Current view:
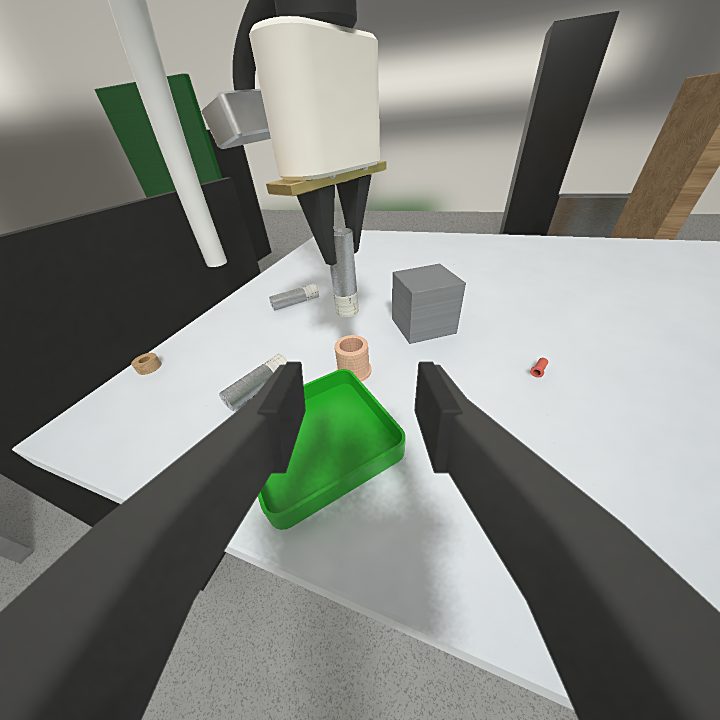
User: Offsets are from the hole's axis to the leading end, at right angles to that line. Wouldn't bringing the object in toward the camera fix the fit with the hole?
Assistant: Yes

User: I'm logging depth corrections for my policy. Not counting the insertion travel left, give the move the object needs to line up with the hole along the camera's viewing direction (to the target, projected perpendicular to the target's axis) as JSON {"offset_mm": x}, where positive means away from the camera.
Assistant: {"offset_mm": -5.2}

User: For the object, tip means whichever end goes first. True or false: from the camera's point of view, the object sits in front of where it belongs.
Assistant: False
